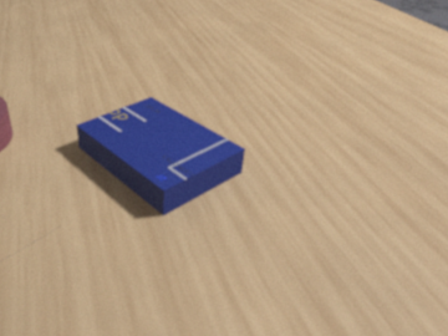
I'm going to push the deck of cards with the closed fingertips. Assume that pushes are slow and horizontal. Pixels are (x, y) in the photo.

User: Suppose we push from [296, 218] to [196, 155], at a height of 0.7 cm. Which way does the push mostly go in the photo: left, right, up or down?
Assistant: left

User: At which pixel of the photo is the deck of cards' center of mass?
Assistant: [156, 148]

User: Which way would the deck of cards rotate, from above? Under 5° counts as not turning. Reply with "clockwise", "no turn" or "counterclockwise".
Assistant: counterclockwise
